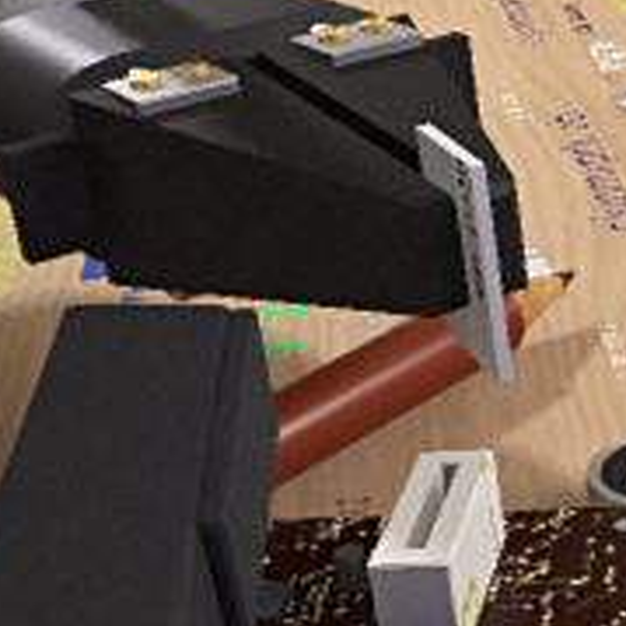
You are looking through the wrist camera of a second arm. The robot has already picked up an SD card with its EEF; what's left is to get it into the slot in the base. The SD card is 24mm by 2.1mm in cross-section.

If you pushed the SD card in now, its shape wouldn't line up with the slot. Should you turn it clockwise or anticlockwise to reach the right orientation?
Turn it clockwise.
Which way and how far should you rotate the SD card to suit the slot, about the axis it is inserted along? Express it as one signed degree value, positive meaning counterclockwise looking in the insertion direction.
-29°
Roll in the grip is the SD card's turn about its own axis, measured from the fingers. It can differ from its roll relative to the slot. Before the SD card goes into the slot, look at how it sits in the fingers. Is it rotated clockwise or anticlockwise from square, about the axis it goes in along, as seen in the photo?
It's rotated clockwise from square.
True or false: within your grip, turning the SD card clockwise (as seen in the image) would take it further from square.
True
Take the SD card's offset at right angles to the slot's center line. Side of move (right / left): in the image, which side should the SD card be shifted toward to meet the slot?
Left
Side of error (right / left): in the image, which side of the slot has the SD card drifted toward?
Right
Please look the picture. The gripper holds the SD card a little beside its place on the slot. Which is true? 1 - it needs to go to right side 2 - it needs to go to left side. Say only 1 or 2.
2
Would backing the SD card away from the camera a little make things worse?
Yes
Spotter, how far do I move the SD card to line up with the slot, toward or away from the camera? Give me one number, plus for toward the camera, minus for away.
+28 mm
